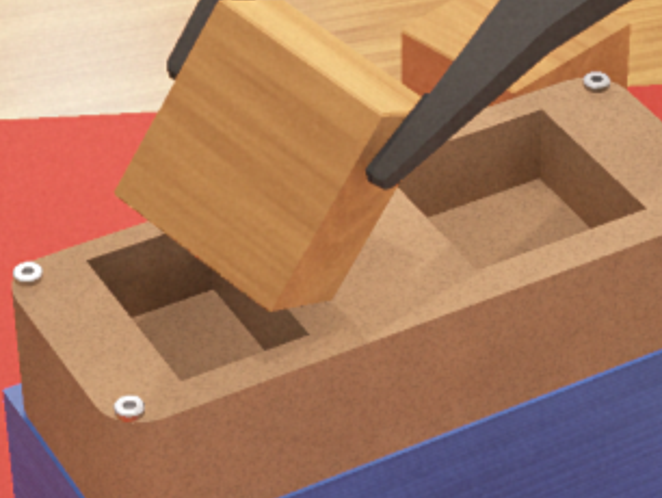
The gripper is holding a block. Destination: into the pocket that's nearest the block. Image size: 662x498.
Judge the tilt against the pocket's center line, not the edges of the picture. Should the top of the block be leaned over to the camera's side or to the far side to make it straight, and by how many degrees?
To the camera's side, 15.9 degrees.
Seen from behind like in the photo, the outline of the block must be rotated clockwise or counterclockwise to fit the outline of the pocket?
clockwise
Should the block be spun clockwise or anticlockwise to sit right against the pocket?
clockwise
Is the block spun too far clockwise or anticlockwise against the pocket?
anticlockwise
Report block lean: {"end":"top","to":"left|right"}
{"end":"top","to":"right"}
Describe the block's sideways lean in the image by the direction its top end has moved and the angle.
Right, 30.2°
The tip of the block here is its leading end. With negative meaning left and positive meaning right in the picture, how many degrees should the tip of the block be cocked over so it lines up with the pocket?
30.2°
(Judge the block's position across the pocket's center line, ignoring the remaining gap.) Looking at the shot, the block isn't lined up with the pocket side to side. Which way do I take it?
Left
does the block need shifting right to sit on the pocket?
no
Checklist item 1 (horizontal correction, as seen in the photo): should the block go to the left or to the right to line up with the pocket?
Left
